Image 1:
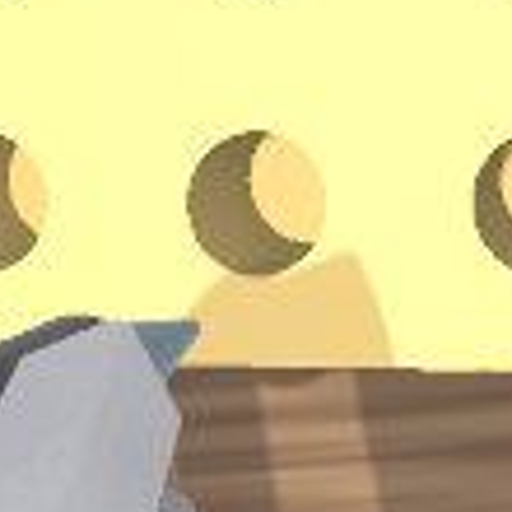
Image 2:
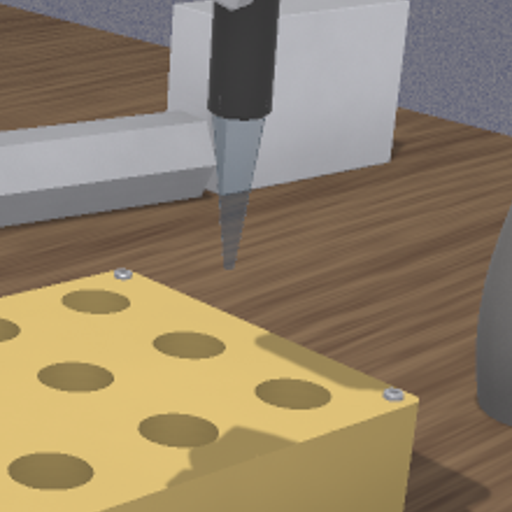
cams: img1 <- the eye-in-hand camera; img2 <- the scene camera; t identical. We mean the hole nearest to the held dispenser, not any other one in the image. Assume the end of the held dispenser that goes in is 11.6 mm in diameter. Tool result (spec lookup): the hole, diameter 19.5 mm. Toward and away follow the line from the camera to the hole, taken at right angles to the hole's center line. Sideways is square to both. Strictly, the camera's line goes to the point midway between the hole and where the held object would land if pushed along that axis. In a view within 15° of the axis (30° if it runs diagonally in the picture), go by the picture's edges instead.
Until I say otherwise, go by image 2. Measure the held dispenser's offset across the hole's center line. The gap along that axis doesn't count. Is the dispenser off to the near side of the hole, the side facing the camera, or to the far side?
near
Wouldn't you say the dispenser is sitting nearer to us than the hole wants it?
Yes
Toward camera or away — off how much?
4.4 mm toward the camera.
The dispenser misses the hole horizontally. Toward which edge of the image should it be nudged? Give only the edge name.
left
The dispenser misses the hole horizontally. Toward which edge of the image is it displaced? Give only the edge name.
right
